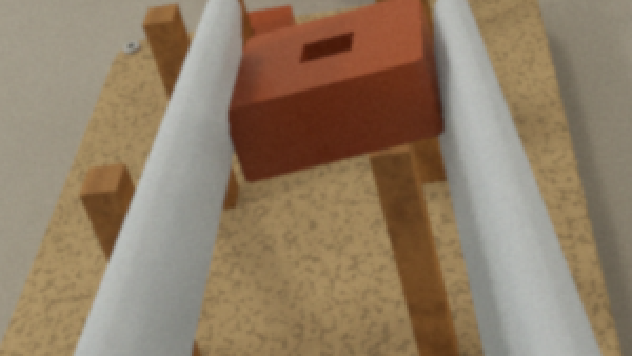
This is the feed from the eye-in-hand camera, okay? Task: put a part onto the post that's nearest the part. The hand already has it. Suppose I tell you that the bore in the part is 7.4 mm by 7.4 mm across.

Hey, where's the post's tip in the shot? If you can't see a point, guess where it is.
[388, 140]

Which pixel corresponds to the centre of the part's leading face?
[348, 115]

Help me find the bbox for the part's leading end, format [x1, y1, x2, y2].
[243, 56, 446, 186]

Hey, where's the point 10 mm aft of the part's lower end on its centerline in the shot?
[328, 50]

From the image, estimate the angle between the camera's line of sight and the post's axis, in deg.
50°

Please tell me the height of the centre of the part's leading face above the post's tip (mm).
18.6 mm

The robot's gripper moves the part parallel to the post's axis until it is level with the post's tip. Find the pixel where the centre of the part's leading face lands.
[374, 214]

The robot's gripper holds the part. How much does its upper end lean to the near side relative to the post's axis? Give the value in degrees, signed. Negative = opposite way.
-15

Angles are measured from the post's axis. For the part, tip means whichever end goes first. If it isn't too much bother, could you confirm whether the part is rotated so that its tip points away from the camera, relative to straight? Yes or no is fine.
No

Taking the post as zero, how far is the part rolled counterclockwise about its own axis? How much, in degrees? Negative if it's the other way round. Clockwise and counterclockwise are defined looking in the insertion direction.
+3

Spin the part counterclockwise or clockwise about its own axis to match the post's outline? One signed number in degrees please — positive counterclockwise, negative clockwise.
-3

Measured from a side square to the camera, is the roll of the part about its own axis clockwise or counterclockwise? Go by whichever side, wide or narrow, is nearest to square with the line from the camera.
clockwise

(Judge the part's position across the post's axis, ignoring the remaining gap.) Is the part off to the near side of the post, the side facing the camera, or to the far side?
near

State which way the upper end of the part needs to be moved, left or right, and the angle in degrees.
Right, 3 degrees

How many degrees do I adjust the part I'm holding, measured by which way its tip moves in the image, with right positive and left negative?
-3°
